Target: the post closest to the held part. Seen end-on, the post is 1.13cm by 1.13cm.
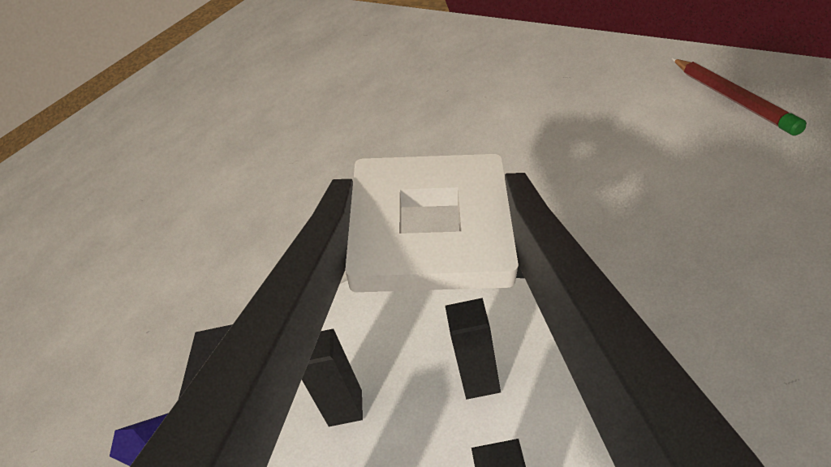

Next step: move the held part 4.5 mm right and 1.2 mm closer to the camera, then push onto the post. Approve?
No. Swing the held part's back end 8° left and 9° farther from the camera, pivoting on its leading end. Turn it 6° counterclockwise, as seen from its back end. Then make that move, and slide it straight on.

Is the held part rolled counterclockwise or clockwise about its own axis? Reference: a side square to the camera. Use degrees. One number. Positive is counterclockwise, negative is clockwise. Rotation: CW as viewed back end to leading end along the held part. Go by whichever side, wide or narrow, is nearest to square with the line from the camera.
0

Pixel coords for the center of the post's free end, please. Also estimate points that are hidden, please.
(466, 314)

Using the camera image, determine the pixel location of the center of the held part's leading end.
(430, 227)

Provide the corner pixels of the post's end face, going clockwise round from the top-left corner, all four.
(447, 305), (480, 298), (486, 323), (452, 330)

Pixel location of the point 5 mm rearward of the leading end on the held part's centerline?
(429, 213)

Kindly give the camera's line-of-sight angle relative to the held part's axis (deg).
41

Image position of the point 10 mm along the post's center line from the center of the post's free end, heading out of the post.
(461, 290)

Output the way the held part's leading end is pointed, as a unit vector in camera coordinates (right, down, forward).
[0.03, 0.64, 0.77]

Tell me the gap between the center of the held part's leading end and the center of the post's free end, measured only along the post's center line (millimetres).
33.7

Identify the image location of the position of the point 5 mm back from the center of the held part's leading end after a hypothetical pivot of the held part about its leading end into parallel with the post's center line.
(426, 212)

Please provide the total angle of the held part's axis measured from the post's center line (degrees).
12
